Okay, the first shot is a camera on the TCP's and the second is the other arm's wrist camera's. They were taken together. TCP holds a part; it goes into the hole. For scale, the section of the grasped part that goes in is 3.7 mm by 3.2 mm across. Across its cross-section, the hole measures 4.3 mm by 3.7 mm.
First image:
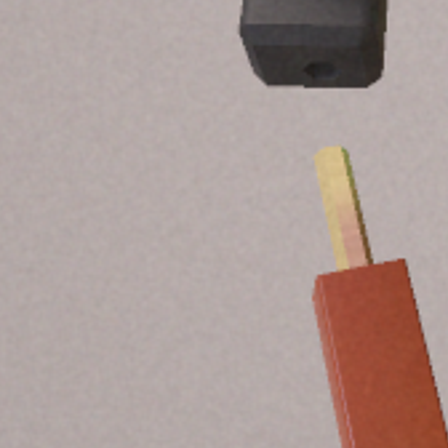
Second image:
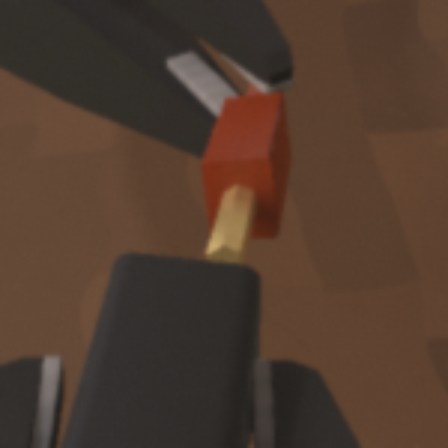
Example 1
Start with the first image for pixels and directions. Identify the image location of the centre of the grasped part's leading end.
(330, 152)
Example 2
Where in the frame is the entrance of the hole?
(322, 71)
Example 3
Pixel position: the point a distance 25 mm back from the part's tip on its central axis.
(381, 385)
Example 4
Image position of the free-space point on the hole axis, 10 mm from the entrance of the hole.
(313, 155)
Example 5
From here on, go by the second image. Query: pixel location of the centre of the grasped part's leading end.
(224, 261)
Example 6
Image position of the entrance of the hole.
(198, 319)
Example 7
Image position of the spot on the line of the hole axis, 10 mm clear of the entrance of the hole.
(213, 241)
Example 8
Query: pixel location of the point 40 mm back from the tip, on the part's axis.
(261, 116)
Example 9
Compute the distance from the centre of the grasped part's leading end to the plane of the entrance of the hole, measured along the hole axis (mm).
9.1 mm
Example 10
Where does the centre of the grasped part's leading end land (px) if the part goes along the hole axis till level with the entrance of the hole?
(212, 333)
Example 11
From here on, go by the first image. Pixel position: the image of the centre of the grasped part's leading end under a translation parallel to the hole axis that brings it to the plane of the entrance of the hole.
(337, 76)
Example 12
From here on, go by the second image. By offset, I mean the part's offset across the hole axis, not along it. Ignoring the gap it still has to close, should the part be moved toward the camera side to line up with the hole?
Yes
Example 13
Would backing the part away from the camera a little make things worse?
Yes
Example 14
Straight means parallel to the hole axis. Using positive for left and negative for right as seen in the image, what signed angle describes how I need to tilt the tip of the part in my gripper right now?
-2°
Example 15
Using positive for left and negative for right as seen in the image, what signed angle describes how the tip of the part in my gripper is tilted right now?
2°
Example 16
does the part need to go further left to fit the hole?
yes
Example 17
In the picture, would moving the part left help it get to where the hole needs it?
Yes
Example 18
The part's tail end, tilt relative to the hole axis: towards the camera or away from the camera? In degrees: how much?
Away, 16°
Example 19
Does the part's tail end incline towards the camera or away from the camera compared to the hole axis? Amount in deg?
Away, 16°
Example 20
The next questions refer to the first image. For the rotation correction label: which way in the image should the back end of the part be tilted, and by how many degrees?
Left, 16°
